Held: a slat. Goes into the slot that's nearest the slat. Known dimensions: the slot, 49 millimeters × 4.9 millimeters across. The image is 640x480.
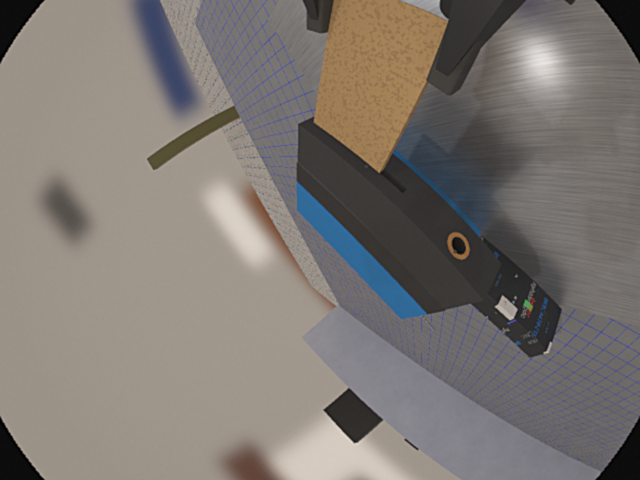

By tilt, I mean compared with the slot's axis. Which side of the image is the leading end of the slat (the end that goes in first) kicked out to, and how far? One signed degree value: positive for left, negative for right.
2°
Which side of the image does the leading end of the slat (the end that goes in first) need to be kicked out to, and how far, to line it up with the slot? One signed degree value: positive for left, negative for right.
-2°
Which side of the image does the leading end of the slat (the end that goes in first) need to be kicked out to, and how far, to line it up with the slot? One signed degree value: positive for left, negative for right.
-2°
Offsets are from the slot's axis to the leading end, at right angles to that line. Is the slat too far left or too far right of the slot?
left
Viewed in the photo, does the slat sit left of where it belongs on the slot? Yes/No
Yes
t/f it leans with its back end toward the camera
false
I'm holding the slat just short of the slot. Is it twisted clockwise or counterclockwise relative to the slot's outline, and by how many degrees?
Counterclockwise, 2 degrees.
